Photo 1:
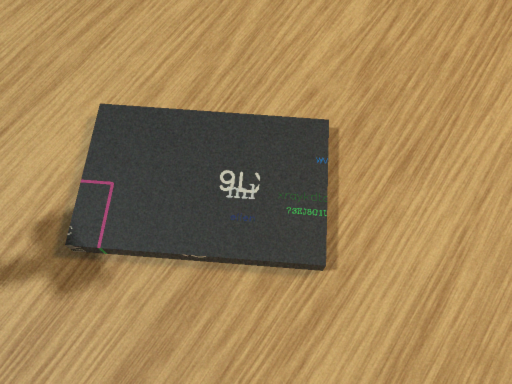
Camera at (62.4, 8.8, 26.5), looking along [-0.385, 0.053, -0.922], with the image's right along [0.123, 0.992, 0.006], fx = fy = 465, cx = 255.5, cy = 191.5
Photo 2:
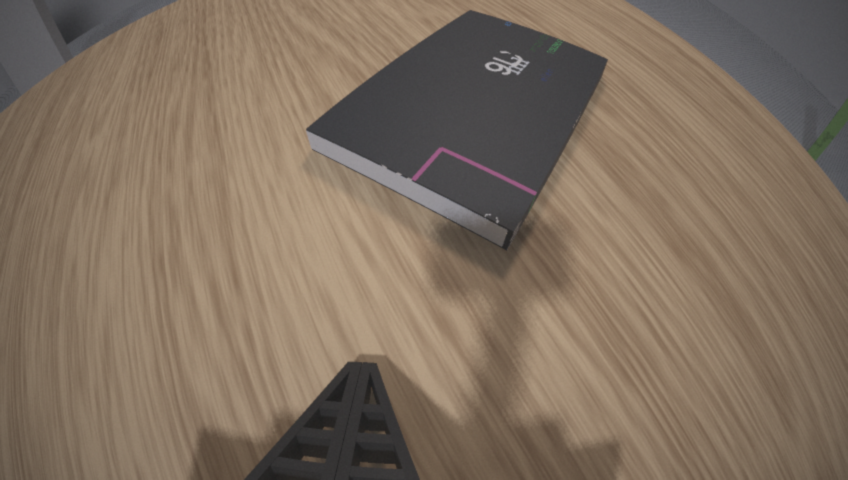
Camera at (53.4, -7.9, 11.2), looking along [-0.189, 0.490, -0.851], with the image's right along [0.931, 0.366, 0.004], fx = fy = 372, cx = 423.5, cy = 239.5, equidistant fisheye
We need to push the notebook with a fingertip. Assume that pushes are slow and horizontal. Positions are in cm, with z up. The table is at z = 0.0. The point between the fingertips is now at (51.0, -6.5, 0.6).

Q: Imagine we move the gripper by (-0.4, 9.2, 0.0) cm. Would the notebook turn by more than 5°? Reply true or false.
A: false
